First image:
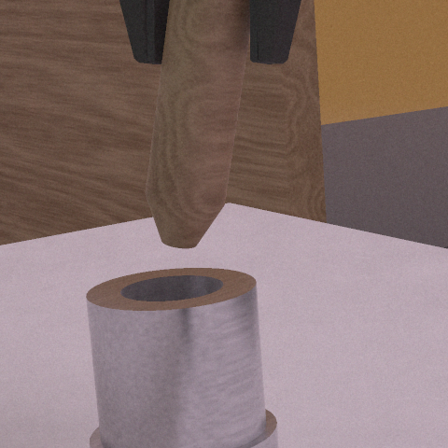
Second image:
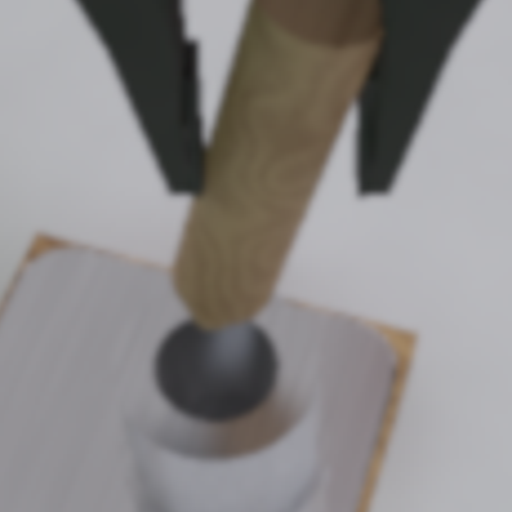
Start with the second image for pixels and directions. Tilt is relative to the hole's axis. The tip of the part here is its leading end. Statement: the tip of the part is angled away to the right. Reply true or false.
false
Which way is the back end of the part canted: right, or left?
It's canted right.
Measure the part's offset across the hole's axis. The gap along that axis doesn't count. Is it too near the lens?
No
